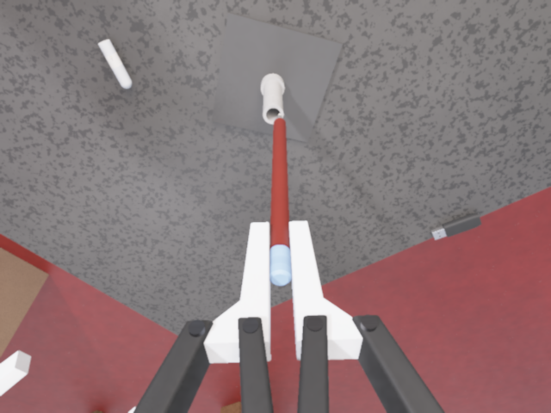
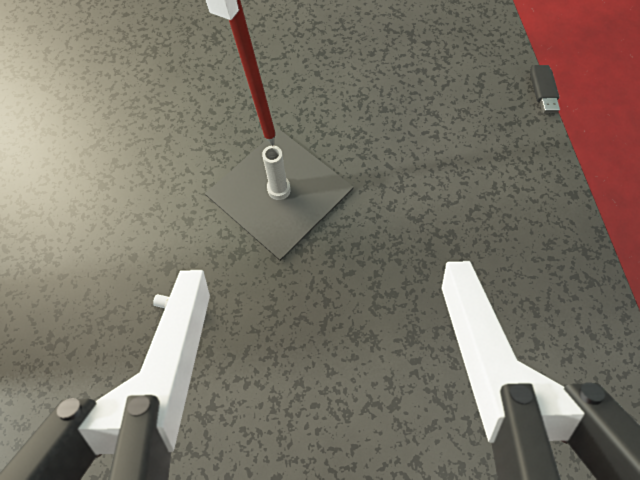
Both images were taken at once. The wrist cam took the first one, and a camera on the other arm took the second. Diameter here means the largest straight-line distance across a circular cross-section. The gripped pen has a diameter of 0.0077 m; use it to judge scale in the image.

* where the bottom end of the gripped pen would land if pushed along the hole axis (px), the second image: (273, 148)
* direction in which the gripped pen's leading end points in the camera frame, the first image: [0.01, -0.61, 0.80]

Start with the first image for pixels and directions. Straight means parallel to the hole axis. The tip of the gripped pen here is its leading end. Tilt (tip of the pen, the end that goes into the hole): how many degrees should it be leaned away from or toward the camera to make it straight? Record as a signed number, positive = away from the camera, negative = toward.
-3°

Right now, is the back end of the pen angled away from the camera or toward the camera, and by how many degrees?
Toward the camera, 3 degrees
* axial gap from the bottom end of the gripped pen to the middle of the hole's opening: 1.1 mm
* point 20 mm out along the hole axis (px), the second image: (268, 135)
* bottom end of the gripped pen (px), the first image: (279, 113)
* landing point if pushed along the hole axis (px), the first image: (279, 113)
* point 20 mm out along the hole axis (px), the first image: (273, 129)
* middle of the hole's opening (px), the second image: (272, 153)
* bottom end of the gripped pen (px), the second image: (273, 147)

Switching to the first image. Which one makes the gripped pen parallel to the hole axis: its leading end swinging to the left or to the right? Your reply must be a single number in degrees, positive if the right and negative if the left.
-1
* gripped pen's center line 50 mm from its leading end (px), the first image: (279, 151)
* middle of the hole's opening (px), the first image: (273, 114)
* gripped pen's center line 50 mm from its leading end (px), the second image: (259, 96)

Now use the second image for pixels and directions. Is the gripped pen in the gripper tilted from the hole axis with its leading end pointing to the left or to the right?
right

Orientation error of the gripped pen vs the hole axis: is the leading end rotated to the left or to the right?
right
